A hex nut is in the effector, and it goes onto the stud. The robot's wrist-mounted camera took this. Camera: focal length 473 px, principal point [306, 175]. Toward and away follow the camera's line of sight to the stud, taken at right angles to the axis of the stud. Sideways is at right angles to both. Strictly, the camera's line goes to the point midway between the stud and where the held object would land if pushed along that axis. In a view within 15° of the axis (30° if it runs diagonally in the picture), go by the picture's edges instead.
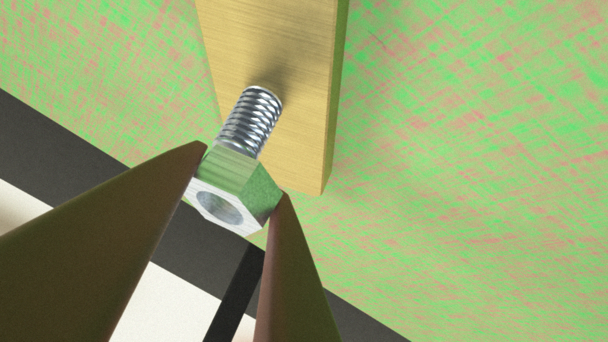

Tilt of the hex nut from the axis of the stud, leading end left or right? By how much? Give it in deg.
right, 5°
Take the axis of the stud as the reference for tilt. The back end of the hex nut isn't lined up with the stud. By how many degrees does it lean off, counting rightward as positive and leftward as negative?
-5°
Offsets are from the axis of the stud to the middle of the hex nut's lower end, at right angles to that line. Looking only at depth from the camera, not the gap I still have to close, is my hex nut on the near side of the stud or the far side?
It's on the near side.
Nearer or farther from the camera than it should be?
nearer
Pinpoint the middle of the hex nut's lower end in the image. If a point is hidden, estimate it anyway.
[242, 175]
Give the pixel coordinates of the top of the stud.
[232, 155]
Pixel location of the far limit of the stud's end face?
[228, 164]
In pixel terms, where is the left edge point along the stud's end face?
[212, 144]
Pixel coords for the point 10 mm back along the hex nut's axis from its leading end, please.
[226, 199]
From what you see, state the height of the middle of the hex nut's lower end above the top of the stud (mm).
5.8 mm
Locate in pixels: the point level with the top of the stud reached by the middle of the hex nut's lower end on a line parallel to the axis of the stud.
[249, 161]
